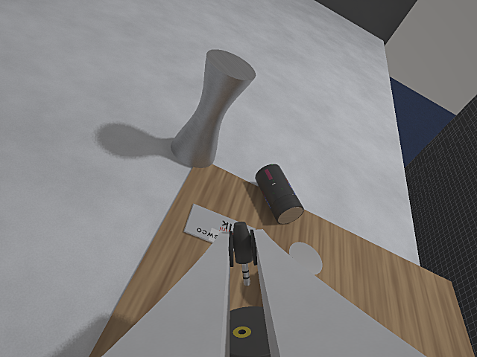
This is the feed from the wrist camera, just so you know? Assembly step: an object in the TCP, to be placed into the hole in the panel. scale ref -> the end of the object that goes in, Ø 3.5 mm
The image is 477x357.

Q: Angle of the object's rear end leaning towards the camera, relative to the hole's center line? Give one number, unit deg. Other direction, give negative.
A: +0.2
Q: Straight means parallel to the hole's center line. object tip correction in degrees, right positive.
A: -3.8
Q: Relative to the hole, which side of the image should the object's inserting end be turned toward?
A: Left
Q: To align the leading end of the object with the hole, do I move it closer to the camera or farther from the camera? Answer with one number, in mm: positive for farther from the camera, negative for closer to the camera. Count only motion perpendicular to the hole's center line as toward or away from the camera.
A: -7
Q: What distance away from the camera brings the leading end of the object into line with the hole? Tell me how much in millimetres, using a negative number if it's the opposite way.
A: -7
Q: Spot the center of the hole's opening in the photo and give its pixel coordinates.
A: (242, 332)
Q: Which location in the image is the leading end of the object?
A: (247, 285)
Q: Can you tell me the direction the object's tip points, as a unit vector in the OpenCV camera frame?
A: [0.11, 0.97, 0.20]
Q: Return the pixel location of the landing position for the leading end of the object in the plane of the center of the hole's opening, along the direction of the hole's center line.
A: (248, 323)
